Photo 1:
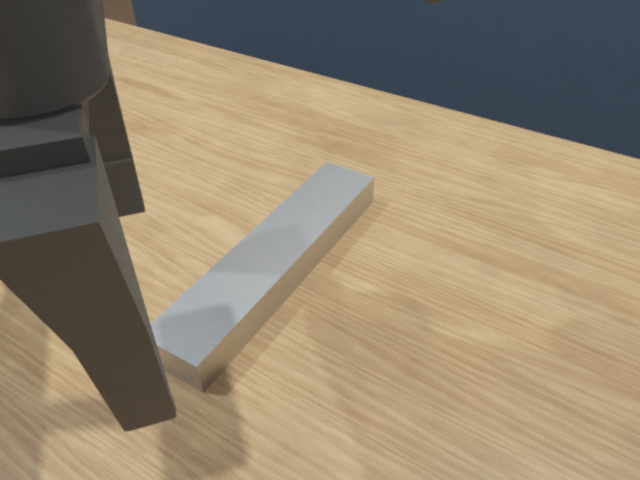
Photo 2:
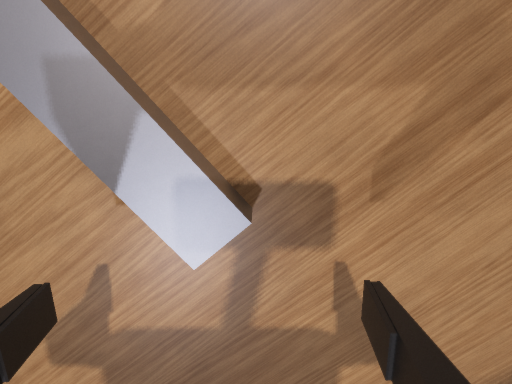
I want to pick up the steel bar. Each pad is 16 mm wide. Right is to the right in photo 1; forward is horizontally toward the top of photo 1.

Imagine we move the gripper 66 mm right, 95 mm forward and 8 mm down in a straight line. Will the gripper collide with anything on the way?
No.
